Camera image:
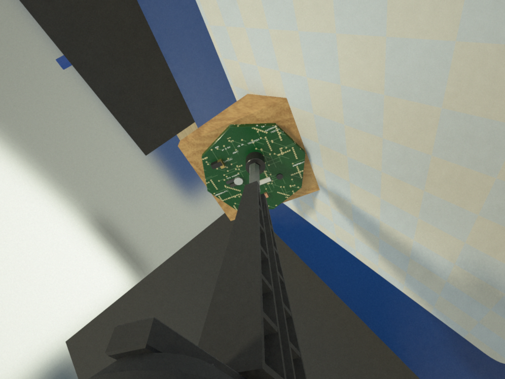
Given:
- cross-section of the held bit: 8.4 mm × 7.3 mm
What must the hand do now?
Shift the held bit 0.0010 m right and 0.0027 m farther from the camera. Then slide it straight in.
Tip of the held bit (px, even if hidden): (254, 166)
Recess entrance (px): (255, 167)
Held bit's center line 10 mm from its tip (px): (254, 174)
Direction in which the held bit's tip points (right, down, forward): [-0.01, -0.65, 0.76]
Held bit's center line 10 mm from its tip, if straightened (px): (254, 173)
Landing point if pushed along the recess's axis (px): (254, 164)
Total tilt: 2.0°
